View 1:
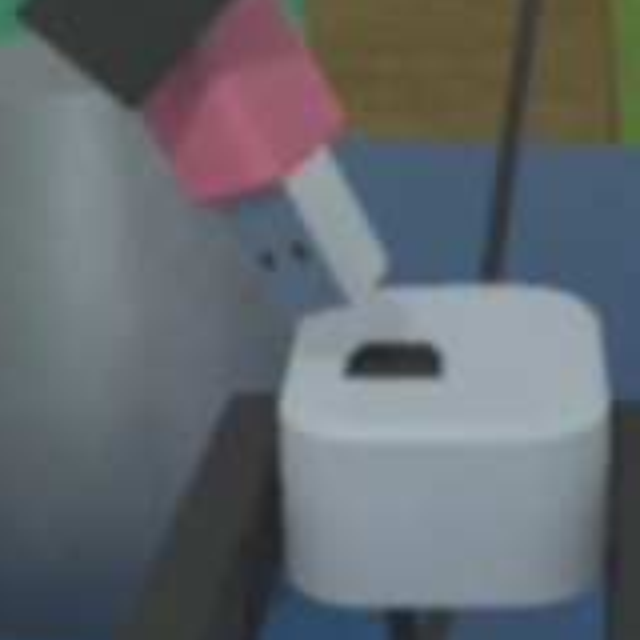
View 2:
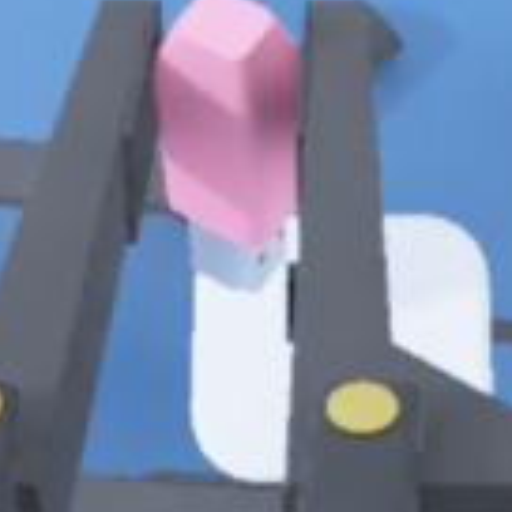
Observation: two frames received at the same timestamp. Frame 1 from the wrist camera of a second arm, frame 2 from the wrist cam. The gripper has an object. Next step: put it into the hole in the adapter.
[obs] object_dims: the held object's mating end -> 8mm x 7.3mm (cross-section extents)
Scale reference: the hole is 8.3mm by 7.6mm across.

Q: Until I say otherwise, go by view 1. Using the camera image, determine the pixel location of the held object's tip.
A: (341, 293)
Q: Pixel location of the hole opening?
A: (395, 359)
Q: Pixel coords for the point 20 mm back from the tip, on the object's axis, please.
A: (223, 78)
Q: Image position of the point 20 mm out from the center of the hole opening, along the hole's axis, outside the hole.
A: (390, 139)
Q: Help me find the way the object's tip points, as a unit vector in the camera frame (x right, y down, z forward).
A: [0.44, 0.86, 0.26]
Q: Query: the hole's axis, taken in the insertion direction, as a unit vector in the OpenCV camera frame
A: [-0.01, 0.95, 0.30]
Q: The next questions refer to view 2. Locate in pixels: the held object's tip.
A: (244, 258)
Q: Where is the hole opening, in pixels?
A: (321, 302)
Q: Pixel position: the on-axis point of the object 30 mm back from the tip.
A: (229, 85)
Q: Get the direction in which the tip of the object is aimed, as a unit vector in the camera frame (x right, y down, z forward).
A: [-0.01, 0.72, 0.70]
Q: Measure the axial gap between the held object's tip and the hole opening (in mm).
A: 9.3 mm
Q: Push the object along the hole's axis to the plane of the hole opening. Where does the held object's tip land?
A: (252, 266)
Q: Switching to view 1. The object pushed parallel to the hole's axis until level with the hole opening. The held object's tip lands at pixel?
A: (344, 397)
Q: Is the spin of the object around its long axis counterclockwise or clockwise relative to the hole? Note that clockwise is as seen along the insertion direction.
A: Clockwise
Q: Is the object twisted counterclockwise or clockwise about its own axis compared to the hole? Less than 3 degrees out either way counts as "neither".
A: Clockwise
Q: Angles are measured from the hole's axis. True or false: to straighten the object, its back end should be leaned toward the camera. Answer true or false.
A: true
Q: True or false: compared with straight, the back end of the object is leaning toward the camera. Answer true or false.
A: false
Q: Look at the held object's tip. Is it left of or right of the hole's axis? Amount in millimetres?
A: Left, 4.4 mm
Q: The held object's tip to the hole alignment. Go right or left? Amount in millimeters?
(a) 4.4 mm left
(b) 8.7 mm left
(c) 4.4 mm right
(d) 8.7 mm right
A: c
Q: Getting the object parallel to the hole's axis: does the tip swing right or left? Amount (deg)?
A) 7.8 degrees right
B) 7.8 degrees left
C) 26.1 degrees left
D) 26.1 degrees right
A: C
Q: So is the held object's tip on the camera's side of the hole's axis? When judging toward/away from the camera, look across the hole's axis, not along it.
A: Yes
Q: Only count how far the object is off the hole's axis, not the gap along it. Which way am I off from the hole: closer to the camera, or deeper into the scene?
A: Closer to the camera.
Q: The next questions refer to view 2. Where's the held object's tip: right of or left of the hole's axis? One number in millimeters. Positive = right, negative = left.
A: -7.6
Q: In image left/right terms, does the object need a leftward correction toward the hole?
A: No
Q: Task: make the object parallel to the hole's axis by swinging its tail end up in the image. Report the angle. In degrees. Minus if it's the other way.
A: -26.3
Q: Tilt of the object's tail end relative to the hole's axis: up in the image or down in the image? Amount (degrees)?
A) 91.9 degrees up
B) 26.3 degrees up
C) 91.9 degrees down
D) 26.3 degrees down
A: B
